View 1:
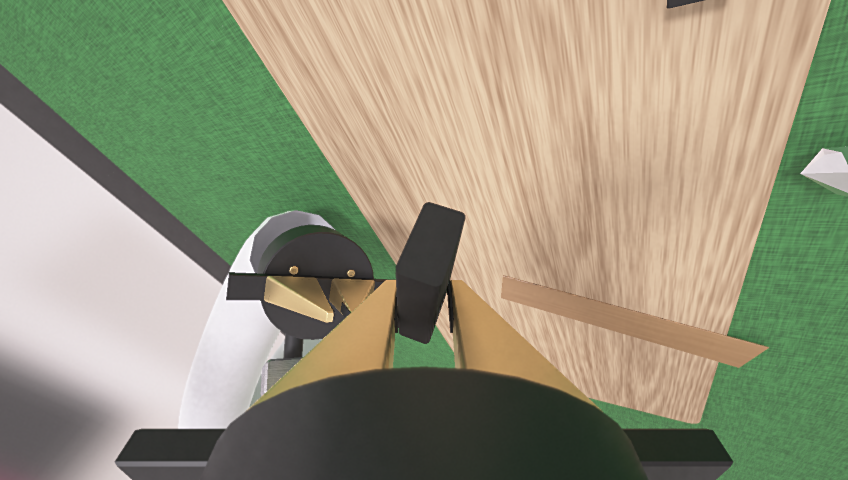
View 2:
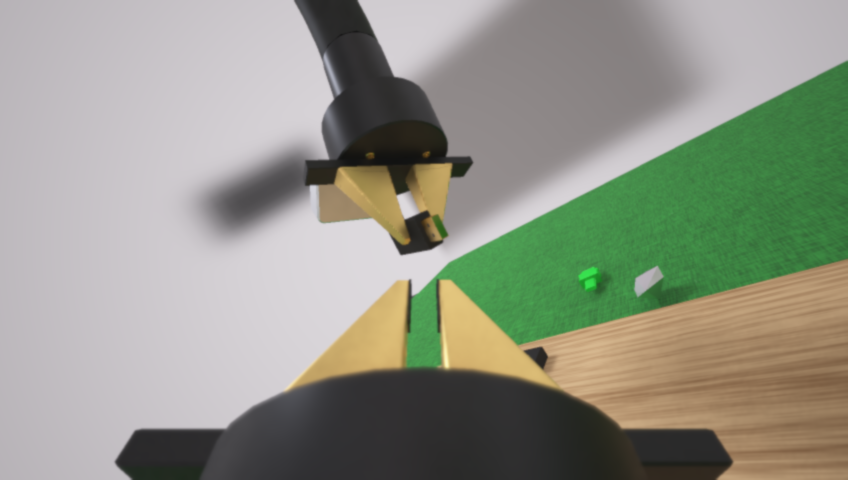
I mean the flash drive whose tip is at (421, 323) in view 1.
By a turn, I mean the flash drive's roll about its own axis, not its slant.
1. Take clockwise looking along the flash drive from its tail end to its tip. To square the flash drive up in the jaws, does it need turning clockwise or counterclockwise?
Counterclockwise
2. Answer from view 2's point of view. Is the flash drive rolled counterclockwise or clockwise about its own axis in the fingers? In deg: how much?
20° counterclockwise
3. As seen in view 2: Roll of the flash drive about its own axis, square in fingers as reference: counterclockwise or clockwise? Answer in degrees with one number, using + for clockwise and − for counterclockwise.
-20
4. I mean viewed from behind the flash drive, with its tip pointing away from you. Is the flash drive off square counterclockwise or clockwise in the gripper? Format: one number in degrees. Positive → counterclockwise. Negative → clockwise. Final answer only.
-20
